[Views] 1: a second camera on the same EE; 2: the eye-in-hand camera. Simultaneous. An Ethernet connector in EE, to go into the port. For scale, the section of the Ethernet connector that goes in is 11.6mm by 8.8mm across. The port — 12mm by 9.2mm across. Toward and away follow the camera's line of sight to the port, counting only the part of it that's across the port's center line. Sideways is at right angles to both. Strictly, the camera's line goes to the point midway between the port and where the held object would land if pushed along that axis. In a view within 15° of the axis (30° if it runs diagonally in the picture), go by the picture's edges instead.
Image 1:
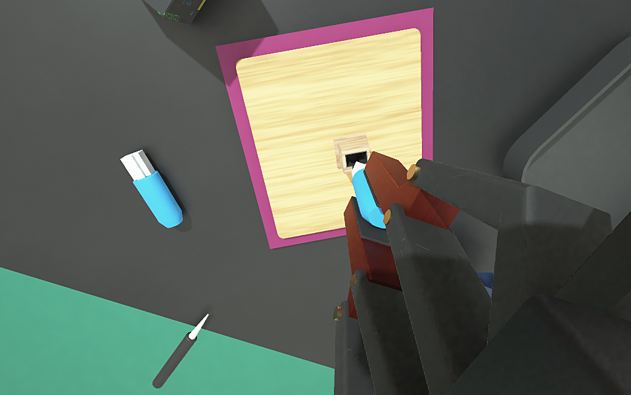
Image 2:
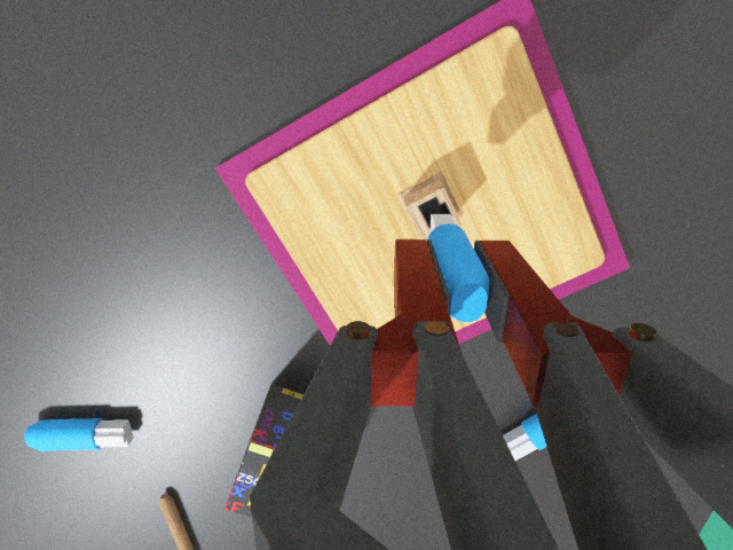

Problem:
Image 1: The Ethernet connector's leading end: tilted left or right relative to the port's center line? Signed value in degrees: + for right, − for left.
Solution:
4
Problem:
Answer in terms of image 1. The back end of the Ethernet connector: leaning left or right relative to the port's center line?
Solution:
Left
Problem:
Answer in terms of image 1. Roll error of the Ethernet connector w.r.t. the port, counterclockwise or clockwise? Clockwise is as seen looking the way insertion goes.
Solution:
Clockwise
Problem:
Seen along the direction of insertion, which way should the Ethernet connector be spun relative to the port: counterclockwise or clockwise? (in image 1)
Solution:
It should be spun counterclockwise.
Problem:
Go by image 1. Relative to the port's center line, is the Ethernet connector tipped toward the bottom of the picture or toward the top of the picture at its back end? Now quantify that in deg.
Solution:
1° down
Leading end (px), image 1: [363, 170]
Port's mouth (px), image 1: [356, 159]
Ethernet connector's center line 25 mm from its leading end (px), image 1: [371, 189]
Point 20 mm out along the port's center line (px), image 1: [364, 171]
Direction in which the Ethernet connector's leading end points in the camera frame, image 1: [-0.01, -0.44, 0.90]
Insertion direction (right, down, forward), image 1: [-0.09, -0.43, 0.90]
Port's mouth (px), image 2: [434, 215]
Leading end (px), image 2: [439, 230]
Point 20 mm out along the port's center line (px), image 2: [440, 231]
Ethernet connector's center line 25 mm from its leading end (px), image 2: [451, 259]
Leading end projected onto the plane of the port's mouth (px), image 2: [434, 215]
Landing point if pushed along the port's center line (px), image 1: [356, 159]
